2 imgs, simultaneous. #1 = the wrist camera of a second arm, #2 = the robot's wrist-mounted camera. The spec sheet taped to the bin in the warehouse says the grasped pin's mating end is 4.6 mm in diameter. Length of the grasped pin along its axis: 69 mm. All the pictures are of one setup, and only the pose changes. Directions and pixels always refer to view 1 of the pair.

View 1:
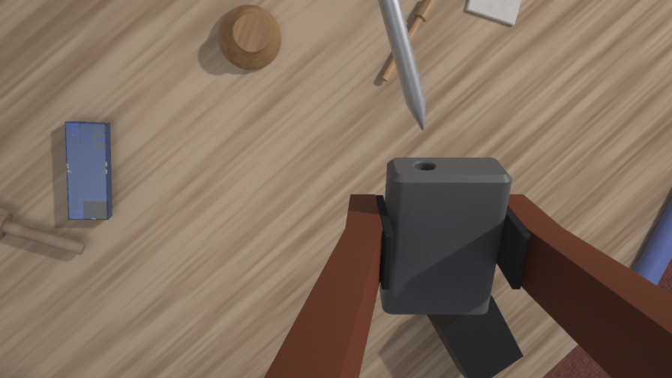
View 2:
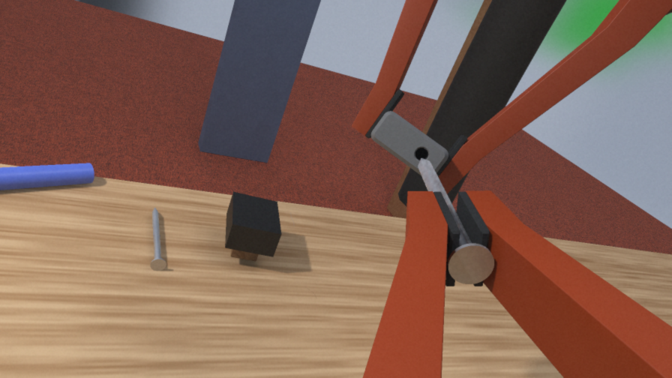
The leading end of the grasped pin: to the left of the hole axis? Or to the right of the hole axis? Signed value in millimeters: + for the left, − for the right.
1.1

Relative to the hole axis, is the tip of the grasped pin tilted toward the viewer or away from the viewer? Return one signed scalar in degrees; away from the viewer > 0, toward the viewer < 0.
-6.2
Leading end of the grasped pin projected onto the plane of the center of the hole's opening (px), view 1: x=420, y=163

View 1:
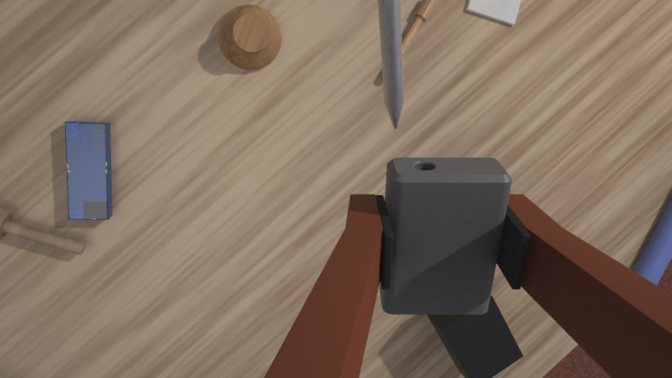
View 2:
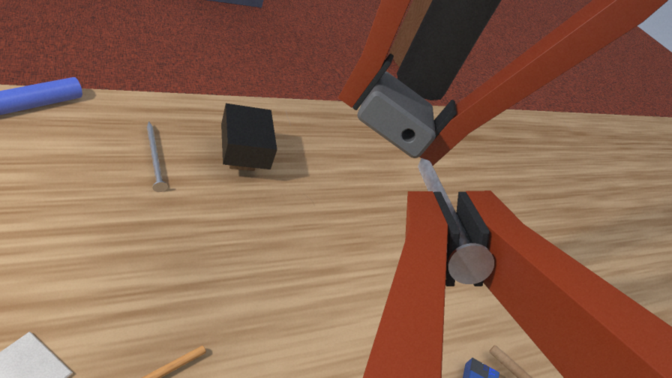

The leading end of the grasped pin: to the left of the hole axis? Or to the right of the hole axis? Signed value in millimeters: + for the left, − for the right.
7.6

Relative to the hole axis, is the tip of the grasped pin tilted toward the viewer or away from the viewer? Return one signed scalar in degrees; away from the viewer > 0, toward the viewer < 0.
6.7
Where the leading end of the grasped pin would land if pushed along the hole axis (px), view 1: x=393, y=162

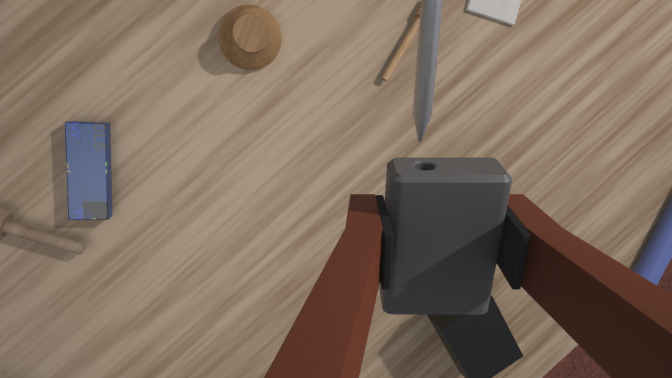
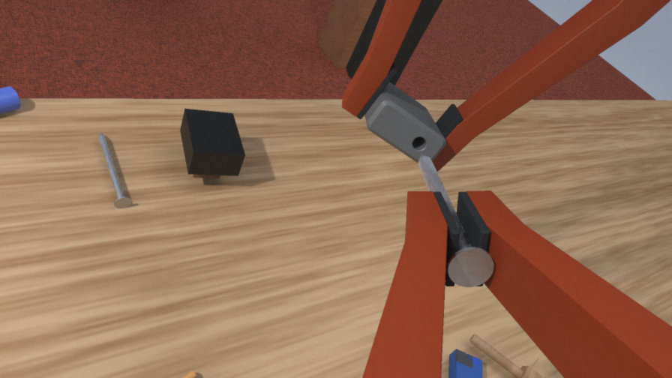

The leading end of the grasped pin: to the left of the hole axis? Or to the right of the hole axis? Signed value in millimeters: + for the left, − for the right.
1.6

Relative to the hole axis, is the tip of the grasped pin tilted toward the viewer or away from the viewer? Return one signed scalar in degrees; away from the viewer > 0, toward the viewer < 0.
-0.1
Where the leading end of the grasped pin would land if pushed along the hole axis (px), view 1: x=417, y=162
